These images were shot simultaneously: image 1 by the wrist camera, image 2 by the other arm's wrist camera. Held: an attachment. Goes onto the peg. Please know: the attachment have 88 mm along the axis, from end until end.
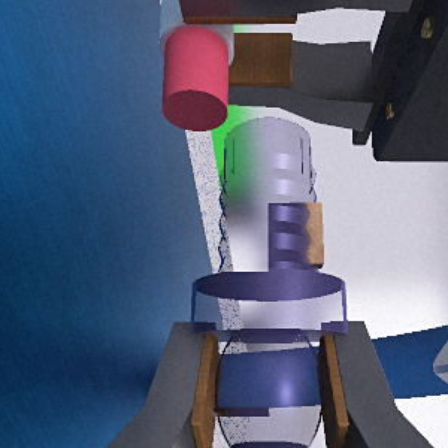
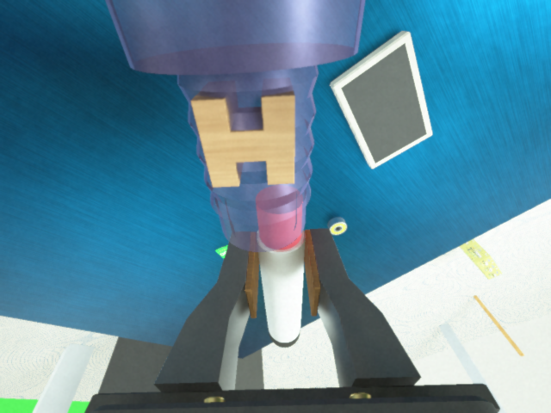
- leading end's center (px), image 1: (267, 143)
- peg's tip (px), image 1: (195, 112)
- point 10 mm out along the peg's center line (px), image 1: (194, 142)
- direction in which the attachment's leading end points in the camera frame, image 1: [0.00, -0.98, 0.22]
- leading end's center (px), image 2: (263, 220)
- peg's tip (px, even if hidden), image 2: (279, 198)
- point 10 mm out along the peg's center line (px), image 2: (278, 177)
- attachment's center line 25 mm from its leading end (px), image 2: (256, 148)
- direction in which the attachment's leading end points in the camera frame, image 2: [0.04, 0.78, 0.63]
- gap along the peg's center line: 7.7 mm
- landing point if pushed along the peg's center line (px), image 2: (265, 237)
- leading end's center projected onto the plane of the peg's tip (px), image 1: (267, 121)
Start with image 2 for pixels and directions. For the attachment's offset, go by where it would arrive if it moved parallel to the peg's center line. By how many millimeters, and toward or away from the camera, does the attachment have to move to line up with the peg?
21.4 mm away from the camera.
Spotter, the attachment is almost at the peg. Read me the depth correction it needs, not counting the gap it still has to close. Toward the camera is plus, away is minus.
-21.4 mm
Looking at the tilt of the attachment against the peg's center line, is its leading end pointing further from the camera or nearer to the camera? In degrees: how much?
0°
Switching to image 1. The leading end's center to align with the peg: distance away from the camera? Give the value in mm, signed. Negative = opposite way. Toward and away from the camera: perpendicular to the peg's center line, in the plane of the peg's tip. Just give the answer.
-3.2
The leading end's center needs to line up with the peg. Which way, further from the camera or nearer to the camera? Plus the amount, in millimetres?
nearer, 3.2 mm
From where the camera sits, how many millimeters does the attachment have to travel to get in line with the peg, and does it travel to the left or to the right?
22.0 mm, to the left
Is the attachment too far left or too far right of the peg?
right
